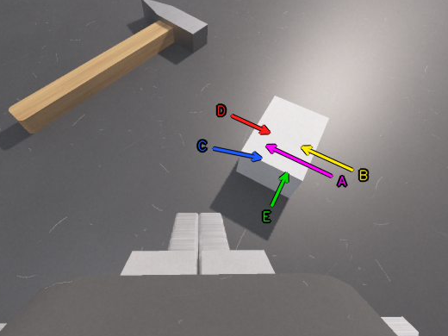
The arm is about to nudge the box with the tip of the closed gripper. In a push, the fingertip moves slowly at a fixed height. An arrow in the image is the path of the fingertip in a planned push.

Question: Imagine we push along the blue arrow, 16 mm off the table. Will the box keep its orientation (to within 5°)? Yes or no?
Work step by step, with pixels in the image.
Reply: The push goes from (214, 148) to (260, 157).
In the image, it goes mostly right.
The center of mass is at (281, 145).
The push's line passes below the center of mass.
Pushing right, below the center of mass, turns it counterclockwise.
Answer: No
